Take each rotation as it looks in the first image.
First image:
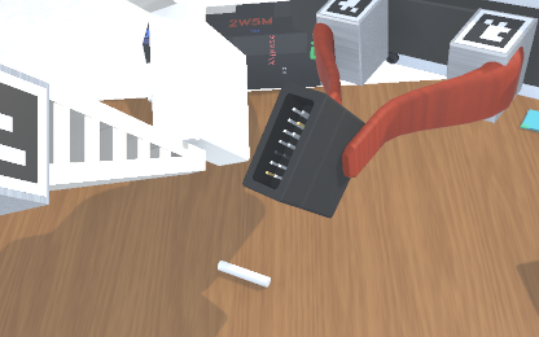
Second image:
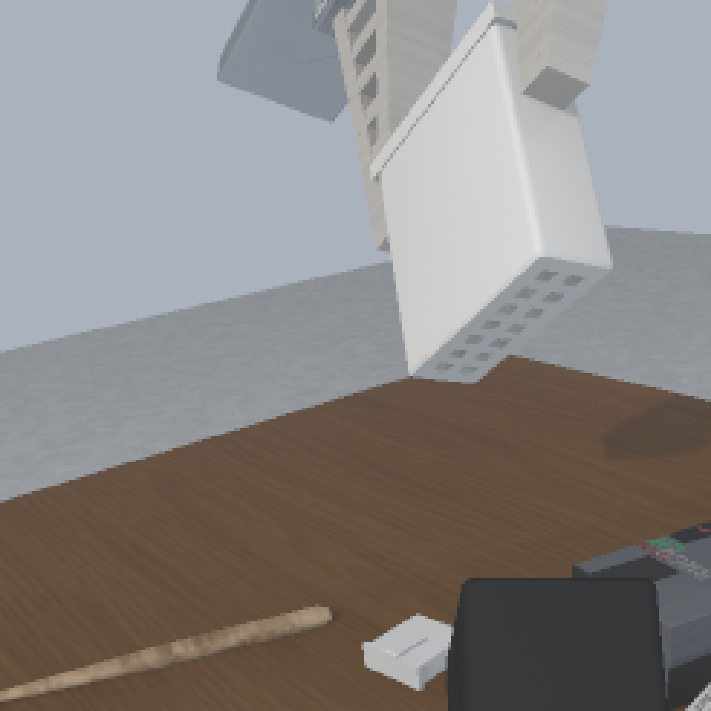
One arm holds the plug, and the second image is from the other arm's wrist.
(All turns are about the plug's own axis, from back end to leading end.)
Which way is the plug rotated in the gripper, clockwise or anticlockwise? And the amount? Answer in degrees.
0 deg
